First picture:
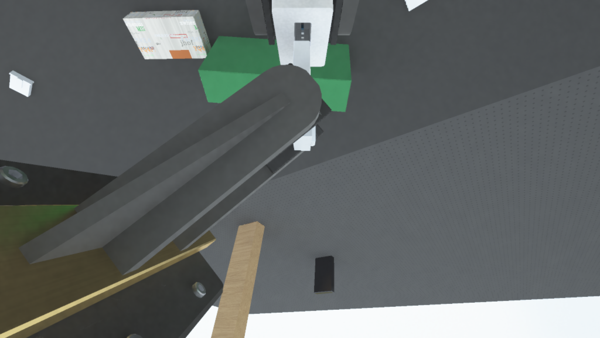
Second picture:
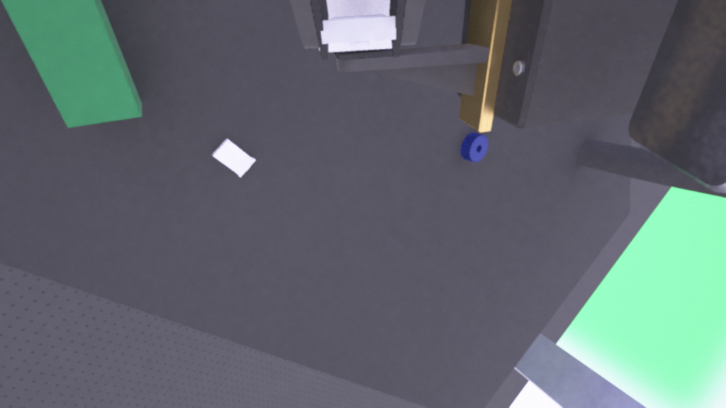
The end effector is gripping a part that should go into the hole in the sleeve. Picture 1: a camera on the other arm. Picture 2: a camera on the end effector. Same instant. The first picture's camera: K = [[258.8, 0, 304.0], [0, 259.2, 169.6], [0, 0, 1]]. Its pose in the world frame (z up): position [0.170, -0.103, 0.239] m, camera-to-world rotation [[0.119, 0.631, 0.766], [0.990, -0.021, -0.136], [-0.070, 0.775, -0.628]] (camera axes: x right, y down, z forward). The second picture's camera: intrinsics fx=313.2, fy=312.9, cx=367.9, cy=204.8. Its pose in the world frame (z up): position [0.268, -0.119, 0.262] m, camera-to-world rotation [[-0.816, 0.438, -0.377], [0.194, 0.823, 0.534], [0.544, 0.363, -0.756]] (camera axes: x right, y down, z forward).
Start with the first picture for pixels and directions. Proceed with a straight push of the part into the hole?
Yes. It's lined up and straight, so guide it straight in.
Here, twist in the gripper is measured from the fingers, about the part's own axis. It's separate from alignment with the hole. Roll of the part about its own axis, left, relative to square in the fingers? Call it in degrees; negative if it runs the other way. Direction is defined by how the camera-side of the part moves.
1
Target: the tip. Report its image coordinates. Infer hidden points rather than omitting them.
[301, 57]
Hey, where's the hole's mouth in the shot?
[302, 42]
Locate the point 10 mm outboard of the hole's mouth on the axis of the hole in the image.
[302, 73]
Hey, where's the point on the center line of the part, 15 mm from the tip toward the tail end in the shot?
[302, 106]
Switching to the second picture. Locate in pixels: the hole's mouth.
[358, 24]
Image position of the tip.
[358, 24]
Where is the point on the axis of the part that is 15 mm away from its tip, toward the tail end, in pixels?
[358, 27]
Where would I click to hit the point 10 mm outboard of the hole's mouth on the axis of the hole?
[358, 26]
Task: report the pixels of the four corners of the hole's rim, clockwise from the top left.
[331, 17], [384, 14], [384, 31], [333, 34]
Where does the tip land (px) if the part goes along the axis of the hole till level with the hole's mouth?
[358, 23]
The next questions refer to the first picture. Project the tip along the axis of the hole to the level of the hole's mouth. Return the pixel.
[301, 42]
